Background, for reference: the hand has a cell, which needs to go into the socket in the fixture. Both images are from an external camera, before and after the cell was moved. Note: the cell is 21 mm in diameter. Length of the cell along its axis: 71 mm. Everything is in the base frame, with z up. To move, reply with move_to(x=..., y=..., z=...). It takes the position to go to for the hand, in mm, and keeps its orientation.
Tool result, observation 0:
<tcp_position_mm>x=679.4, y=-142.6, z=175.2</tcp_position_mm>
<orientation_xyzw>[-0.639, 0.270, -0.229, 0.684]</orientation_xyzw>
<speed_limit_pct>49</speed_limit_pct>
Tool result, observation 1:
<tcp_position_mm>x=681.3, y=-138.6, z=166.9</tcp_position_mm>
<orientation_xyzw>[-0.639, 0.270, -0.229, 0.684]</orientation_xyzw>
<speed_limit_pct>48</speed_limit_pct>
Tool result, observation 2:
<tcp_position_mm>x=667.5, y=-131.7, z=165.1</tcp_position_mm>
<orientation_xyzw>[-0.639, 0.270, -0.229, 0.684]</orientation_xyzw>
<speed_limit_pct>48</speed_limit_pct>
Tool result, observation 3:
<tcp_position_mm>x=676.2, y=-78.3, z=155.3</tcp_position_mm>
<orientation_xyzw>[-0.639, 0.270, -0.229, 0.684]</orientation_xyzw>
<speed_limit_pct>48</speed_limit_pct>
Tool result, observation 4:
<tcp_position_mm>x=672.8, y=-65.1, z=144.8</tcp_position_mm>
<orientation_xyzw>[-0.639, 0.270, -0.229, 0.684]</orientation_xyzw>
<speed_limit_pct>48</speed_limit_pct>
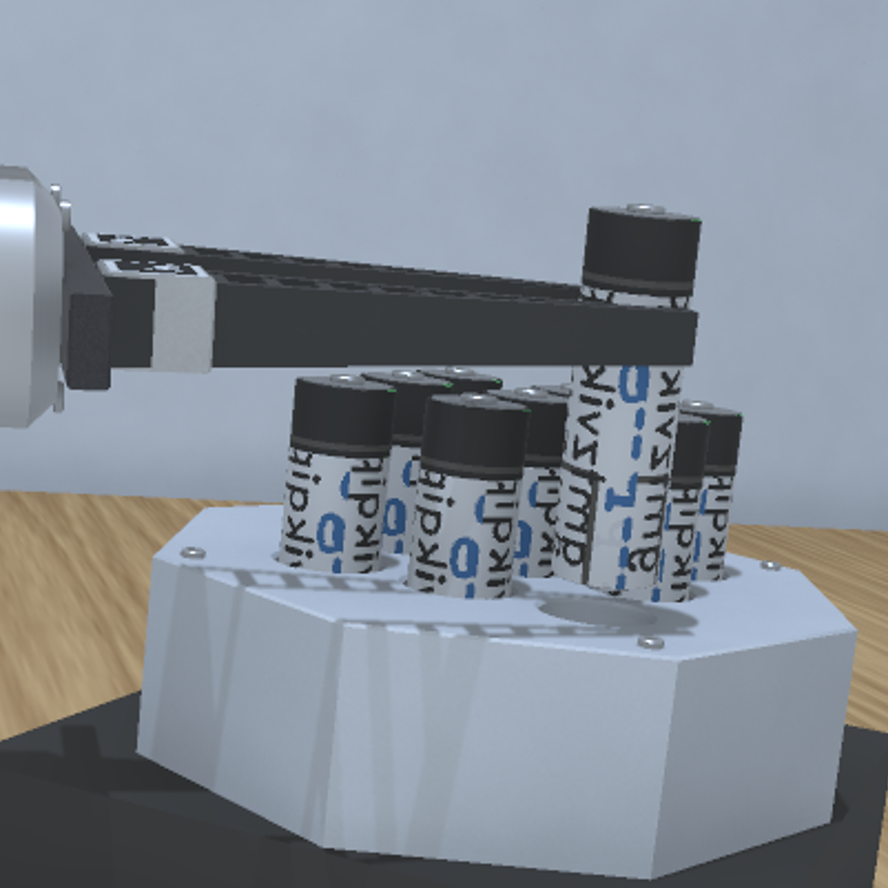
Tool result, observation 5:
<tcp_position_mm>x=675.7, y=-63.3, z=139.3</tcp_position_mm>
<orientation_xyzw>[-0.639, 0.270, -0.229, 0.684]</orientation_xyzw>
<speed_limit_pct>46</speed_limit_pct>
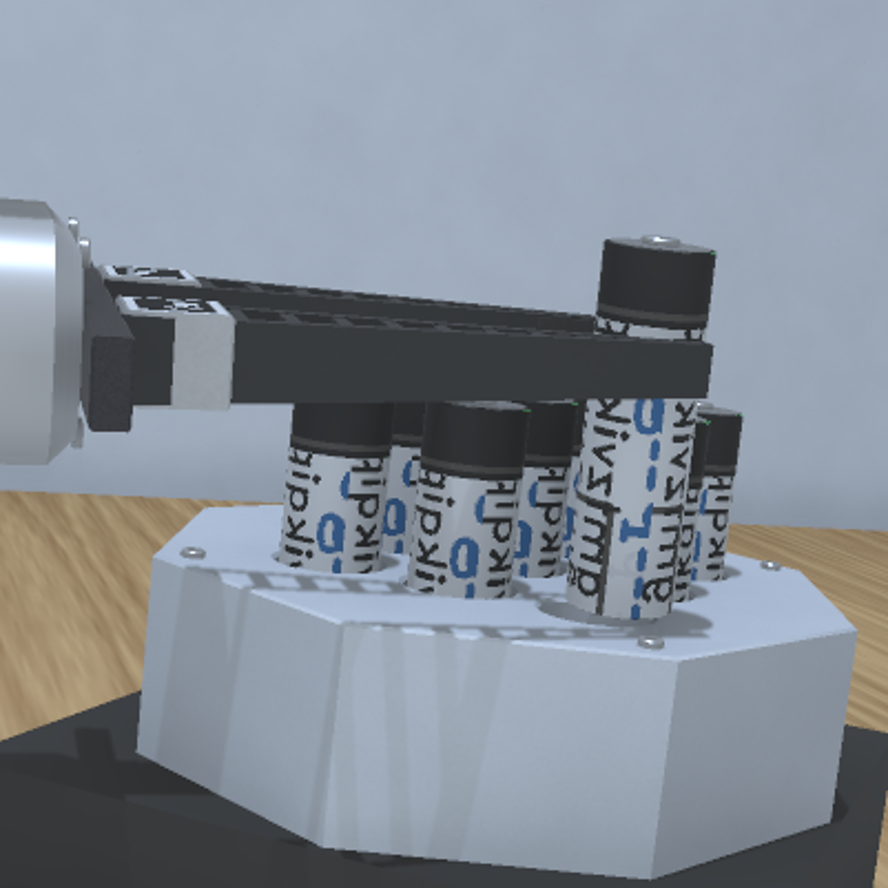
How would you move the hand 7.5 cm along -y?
move_to(x=675.7, y=-138.3, z=139.3)
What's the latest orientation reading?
[-0.639, 0.270, -0.229, 0.684]
